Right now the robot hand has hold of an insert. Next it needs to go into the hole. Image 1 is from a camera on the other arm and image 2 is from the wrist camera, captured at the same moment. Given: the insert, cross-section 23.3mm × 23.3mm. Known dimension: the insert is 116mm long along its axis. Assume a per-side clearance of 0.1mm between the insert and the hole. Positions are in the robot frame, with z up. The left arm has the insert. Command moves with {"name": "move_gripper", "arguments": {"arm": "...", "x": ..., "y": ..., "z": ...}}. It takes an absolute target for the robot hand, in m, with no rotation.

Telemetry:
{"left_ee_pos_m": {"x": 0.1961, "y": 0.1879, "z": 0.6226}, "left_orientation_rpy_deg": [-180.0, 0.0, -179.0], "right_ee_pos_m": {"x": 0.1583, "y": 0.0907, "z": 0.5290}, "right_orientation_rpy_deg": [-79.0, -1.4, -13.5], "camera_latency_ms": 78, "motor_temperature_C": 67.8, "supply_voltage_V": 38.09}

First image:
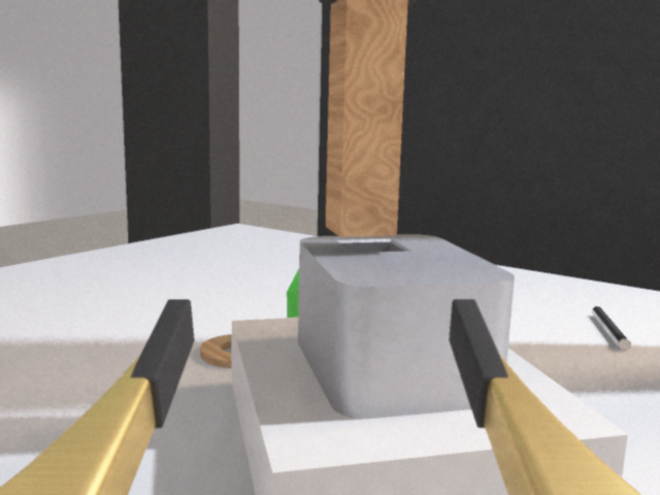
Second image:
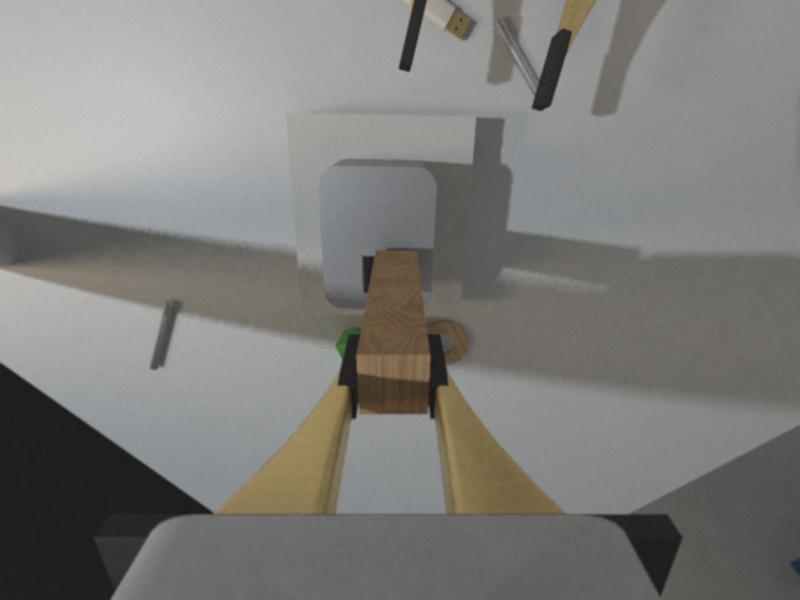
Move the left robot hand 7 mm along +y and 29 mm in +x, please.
{"name": "move_gripper", "arguments": {"arm": "left", "x": 0.2251, "y": 0.1949, "z": 0.6226}}
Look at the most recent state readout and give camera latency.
78 ms
